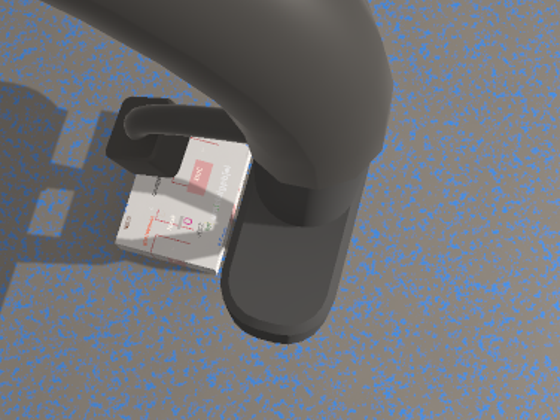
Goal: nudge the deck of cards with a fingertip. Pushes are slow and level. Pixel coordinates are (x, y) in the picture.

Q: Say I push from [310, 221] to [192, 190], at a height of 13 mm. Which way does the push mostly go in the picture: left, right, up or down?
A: left

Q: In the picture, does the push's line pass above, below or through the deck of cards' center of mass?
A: Through it

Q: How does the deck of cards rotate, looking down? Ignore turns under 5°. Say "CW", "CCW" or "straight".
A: straight
